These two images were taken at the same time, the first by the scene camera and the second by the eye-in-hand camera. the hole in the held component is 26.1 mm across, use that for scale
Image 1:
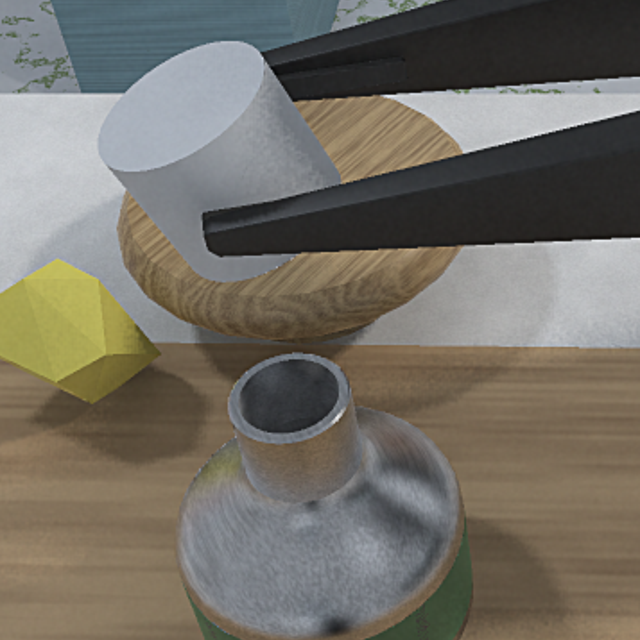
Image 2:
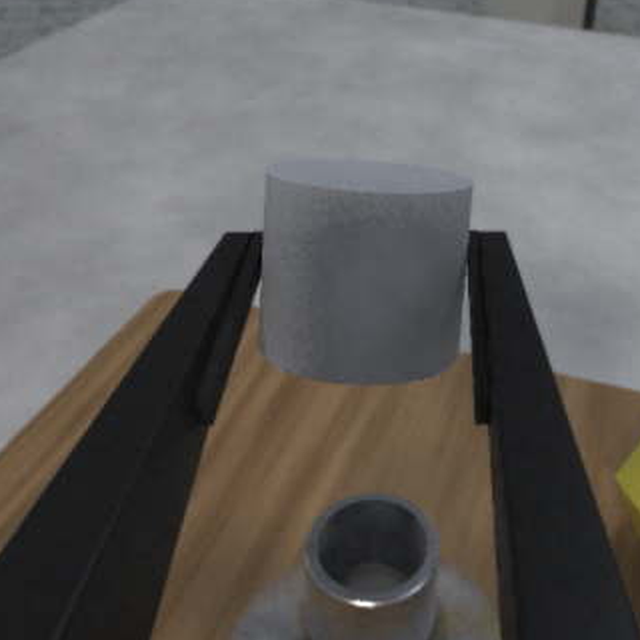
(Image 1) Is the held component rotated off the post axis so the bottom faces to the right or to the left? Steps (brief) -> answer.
Bottom at (264, 217)
20 mm back along its center line: (203, 134)
If it were straight, that would be at (242, 124)
The difference has a component of 40.6 px to the left
At about 6.17 px/mm, that's 40.6 / 6.17 = 6.6 mm
Its top leans asin(6.6 / 20) = 19° that way, so its bottom points to the right
=> right

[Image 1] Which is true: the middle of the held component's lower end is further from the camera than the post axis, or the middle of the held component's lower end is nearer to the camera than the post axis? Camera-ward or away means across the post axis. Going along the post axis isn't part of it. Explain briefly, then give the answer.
Image 1: bottom at (264, 217), post at (289, 395)
Image 2: bottom at (359, 347), post at (372, 543)
Let g be the gap along the axis, d the offset away from image 1's camera, and s the offset to the right in image 1
s ≈ 3.4 mm
In image 1 it looks 31.6 mm out along the axis: 0.69 g + 0.72 d - 0.01 s = 31.6
In image 2 it looks -2.8 mm across the axis (right is positive): 1.0 d + 0.03 s = -2.8
Solving: g = 48.9 mm, d = -2.9 mm
=> nearer

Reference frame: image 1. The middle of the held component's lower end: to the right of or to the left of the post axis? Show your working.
Bottom at (264, 217), post at (289, 395)
Gap along the axis ≈ 48.7 mm
Pushed straight on, it lands at (308, 401)
Its miss has a component of 17.1 px to the right
Scale that way ≈ 5.04 px/mm
Offset = 17.1 / 5.04 = 3.4 mm
=> right
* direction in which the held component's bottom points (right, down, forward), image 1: [0.36, 0.62, 0.70]
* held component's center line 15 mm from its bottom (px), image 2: (365, 252)
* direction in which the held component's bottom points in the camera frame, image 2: [-0.08, 0.99, 0.15]
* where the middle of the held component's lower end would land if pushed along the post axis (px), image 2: (356, 560)

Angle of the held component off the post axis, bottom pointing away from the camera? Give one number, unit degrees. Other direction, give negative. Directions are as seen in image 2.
-19

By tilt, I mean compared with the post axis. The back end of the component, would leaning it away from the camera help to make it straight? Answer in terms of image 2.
No

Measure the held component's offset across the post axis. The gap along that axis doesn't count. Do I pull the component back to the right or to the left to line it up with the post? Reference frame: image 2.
right

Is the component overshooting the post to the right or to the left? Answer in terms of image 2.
left
